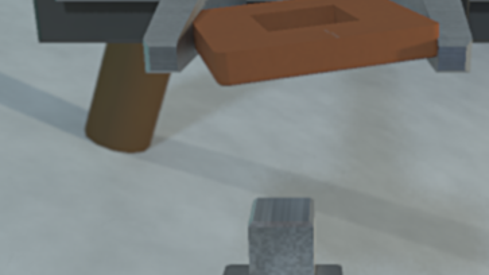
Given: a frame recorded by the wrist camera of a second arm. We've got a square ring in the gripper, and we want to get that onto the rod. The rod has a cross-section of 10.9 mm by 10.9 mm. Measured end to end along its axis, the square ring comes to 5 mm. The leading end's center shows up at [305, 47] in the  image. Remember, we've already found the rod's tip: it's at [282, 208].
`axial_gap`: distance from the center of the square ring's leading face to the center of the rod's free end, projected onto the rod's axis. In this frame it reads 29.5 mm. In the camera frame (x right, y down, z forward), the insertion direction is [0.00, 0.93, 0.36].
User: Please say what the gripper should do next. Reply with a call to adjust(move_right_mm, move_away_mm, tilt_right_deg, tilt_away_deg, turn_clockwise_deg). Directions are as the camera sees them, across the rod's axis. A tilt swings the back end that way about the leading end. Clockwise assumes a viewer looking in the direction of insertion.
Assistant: adjust(-4.1, 6.4, 4, 0, 16)
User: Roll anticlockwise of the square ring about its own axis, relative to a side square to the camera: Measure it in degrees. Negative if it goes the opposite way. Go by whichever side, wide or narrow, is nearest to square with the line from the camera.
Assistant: 14
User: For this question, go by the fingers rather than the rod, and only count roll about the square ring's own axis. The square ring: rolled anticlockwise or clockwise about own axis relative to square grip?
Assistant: Anticlockwise
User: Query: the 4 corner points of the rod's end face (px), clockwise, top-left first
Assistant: [257, 197], [310, 197], [309, 220], [252, 220]
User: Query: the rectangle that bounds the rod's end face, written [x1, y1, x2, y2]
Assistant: [252, 197, 310, 220]
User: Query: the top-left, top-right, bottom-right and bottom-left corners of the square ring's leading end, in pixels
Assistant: [188, 39], [369, 17], [443, 56], [219, 88]
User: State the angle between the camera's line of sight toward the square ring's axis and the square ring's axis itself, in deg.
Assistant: 77
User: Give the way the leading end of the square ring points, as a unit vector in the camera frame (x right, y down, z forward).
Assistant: [0.06, 0.93, 0.37]
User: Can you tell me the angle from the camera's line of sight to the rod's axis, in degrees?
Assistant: 65
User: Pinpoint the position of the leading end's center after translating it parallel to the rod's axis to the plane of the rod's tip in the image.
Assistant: [306, 224]
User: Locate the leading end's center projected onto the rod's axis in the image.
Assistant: [278, 38]
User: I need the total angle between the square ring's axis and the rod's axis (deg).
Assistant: 4
